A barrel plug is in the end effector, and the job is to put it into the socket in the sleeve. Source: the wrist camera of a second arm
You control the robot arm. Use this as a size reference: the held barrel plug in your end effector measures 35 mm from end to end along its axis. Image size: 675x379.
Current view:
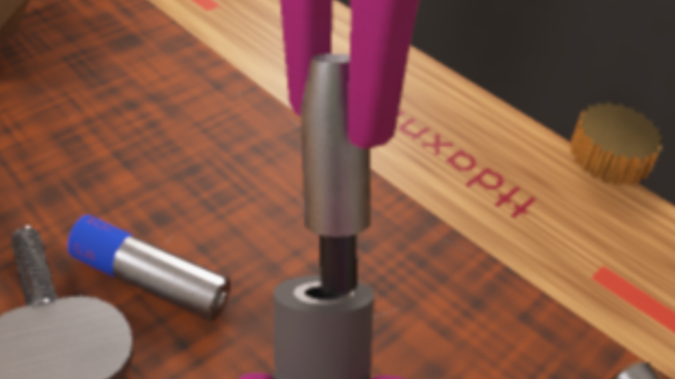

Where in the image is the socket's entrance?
(323, 293)
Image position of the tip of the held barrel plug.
(339, 290)
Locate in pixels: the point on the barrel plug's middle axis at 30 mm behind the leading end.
(335, 94)
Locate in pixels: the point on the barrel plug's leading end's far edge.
(339, 284)
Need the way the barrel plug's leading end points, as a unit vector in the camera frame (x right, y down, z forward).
[0.01, 0.99, 0.15]
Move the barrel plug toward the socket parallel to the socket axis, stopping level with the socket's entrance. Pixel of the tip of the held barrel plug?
(339, 296)
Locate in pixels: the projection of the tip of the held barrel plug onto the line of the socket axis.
(324, 287)
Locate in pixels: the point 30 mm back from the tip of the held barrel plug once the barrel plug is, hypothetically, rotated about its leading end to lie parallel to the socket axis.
(343, 90)
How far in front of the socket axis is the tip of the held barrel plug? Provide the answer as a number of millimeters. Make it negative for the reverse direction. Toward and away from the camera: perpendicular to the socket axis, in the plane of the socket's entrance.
1.2
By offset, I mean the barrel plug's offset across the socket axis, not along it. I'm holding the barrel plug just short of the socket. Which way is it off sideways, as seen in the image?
Right.
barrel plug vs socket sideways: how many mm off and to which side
2.2 mm, right
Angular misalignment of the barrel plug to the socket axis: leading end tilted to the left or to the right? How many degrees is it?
Right, 2°
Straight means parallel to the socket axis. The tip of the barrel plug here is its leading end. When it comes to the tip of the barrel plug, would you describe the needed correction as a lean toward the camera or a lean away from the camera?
Toward
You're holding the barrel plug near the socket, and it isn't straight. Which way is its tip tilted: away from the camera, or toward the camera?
away
